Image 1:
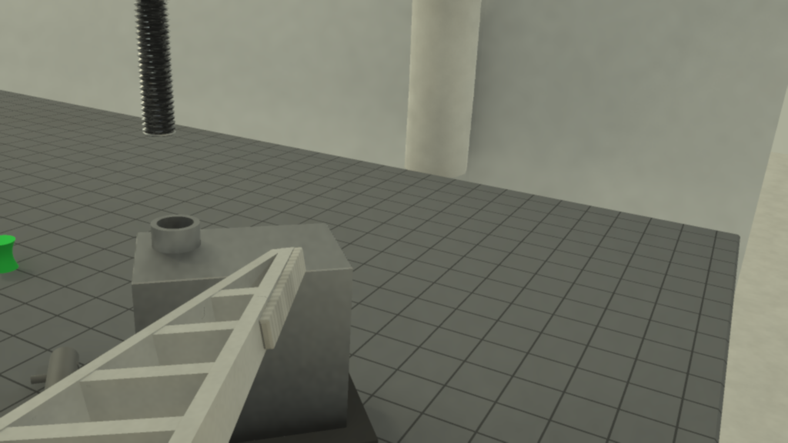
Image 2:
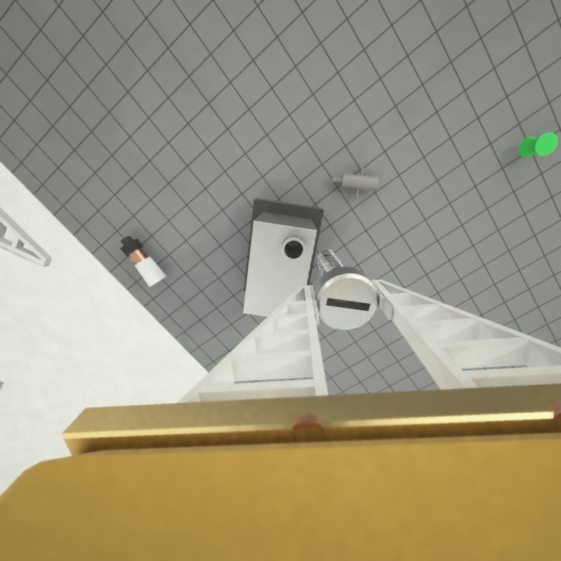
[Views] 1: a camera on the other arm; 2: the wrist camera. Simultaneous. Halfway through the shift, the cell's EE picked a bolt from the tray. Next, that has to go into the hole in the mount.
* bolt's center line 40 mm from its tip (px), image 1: (152, 21)
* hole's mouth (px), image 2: (293, 249)
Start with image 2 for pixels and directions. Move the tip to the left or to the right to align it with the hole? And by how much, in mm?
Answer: left, 19.5 mm
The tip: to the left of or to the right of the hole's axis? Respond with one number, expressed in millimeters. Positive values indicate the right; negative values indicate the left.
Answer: 19.5
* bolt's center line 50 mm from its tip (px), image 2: (341, 289)
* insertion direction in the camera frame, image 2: [0.04, -0.33, 0.94]
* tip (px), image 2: (326, 258)
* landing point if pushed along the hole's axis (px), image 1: (163, 205)
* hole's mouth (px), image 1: (175, 222)
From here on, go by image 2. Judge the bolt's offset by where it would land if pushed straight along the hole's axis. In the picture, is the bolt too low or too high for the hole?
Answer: It's too high in the picture.
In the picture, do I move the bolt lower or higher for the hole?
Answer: Move it lower in the picture.
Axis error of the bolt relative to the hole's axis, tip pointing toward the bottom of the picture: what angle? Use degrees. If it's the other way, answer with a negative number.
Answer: 0.2
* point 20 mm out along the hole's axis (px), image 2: (293, 256)
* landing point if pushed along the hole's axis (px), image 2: (322, 248)
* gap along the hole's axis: 28.3 mm
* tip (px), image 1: (159, 133)
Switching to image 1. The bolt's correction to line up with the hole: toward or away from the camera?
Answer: Toward
